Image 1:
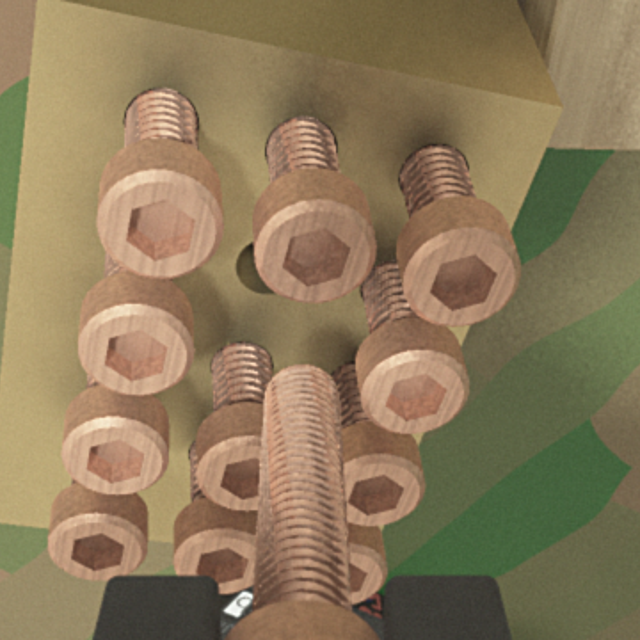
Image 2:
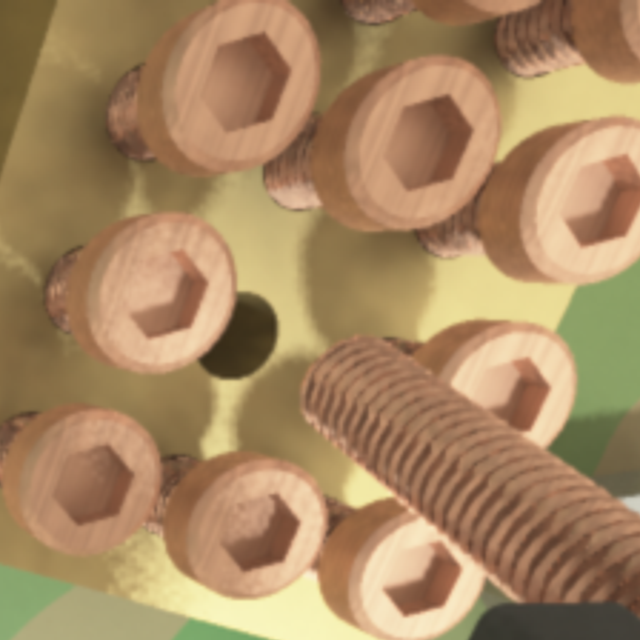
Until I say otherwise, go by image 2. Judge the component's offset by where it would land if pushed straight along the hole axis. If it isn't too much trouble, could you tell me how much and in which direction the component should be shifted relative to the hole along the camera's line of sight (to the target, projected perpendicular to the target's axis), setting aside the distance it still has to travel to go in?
1.8 mm away from the camera
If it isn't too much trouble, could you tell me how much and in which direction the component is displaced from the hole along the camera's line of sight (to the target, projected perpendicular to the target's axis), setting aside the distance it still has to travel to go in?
1.8 mm toward the camera
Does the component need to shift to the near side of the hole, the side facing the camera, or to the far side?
far
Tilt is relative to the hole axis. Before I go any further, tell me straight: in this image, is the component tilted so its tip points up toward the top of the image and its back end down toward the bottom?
Yes
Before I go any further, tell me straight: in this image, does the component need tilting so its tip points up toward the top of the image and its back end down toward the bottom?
No
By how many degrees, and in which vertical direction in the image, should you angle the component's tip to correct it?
16° down
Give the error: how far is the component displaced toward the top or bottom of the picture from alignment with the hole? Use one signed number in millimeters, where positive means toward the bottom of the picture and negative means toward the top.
+2.5 mm
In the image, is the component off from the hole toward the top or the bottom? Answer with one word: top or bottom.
bottom
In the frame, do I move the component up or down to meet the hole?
up
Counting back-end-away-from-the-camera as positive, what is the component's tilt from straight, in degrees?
6 degrees
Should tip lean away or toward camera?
away
